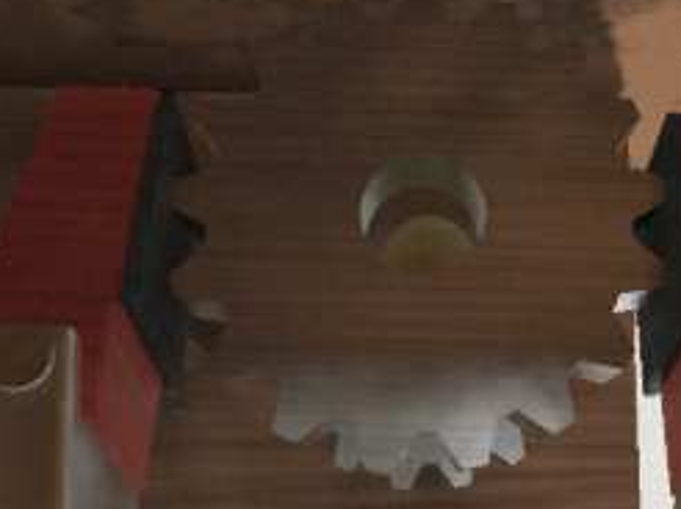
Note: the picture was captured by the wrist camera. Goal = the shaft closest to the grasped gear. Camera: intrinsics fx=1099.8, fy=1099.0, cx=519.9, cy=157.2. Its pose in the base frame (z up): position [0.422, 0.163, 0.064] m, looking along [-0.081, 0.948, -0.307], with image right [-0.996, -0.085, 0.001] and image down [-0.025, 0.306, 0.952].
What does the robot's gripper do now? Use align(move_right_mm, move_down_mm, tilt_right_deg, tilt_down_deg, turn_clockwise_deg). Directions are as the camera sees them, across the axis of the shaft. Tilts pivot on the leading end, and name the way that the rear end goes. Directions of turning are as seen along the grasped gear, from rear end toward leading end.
align(0.8, 0.4, -1, 0, 0)

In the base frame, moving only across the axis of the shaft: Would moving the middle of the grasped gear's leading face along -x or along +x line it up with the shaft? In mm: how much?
-x, 0.8 mm

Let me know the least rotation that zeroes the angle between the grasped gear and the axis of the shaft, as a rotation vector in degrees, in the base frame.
[0, 0, 1]

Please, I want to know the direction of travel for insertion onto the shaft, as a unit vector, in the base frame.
[0.00, 1.00, 0.00]
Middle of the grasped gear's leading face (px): (422, 241)
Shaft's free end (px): (429, 260)
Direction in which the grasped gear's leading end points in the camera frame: [-0.09, 0.30, 0.95]

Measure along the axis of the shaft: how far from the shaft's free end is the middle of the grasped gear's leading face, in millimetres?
Unclear when looking along the axis: roughly 0 to 11 mm. A side view would settle it.
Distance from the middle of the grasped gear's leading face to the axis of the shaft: 0.9 mm
